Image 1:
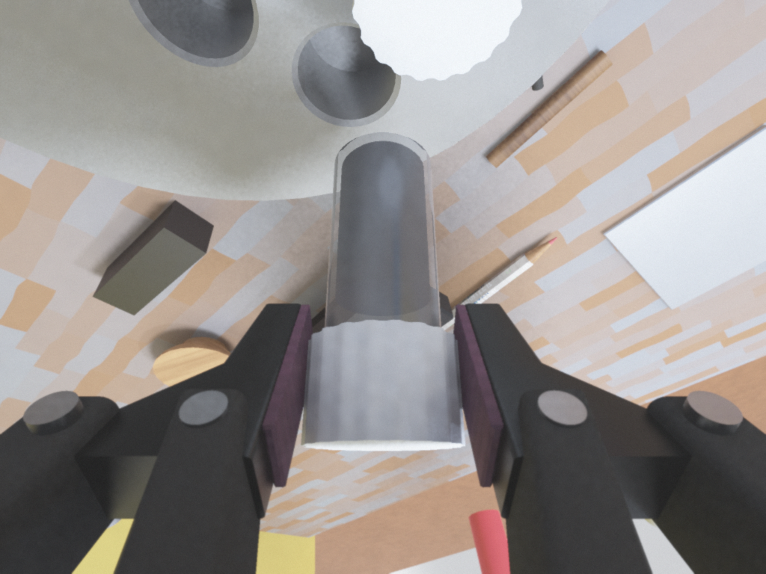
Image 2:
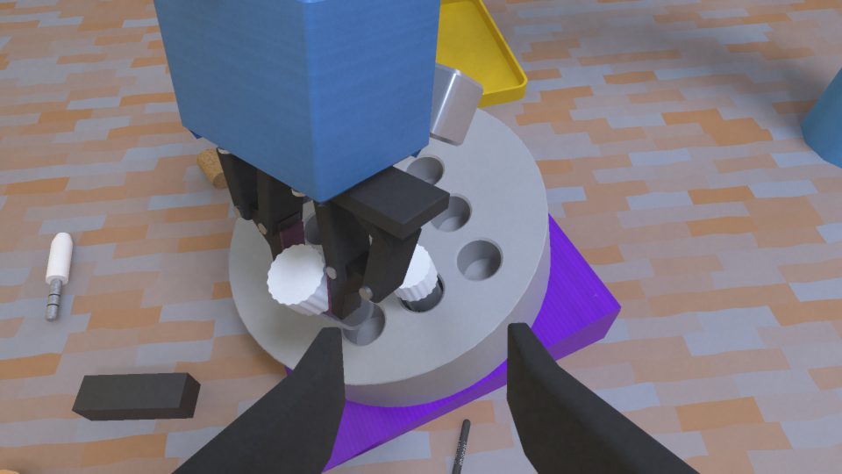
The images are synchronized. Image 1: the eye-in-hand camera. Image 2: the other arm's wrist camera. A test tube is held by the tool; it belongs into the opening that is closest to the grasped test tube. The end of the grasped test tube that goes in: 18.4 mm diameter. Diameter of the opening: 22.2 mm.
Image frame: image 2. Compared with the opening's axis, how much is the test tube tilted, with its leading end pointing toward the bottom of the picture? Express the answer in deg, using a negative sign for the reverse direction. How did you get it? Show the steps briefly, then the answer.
Leading end at [355, 310]
50 mm back along its center line: [296, 274]
If it were straight, that would be at [307, 259]
The difference has a component of 13.7 px toward the bottom of the picture
At about 2.52 px/mm, that's 13.7 / 2.52 = 5.4 mm
Its rear end leans asin(5.4 / 50) = 6° that way, so its leading end points toward the top of the picture
Answer: -6
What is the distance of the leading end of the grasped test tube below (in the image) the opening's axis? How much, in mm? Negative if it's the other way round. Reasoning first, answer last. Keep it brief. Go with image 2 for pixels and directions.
Leading end at [355, 310], opening at [362, 322]
Gap along the axis ≈ 27.3 mm
Pushed straight in, it lands at [374, 330]
Its miss has a component of 9.8 px toward the bottom of the picture
Scale that way ≈ 1.95 px/mm
Offset = 9.8 / 1.95 = 5.0 mm
Answer: 5.0
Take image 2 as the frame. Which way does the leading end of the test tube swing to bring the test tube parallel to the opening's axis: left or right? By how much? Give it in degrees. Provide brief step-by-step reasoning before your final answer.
Leading end at [355, 310]
50 mm back along its center line: [296, 274]
If it were straight, that would be at [307, 259]
The difference has a component of 10.3 px left
At about 2.59 px/mm, that's 10.3 / 2.59 = 4.0 mm
Its rear end leans asin(4.0 / 50) = 5° that way, so its leading end points right
Answer: 5 degrees left
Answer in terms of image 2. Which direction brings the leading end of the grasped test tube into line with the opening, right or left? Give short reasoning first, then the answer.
Leading end at [355, 310], opening at [362, 322]
Gap along the axis ≈ 27.3 mm
Pushed straight in, it lands at [374, 330]
Its miss has a component of 12.5 px right
Scale that way ≈ 1.95 px/mm
Offset = 12.5 / 1.95 = 6.4 mm
Answer: Left
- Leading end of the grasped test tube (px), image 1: [382, 164]
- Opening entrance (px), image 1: [346, 80]
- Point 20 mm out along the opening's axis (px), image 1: [342, 138]
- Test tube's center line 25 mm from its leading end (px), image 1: [382, 282]
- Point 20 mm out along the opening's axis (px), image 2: [348, 306]
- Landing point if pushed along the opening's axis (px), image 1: [382, 81]
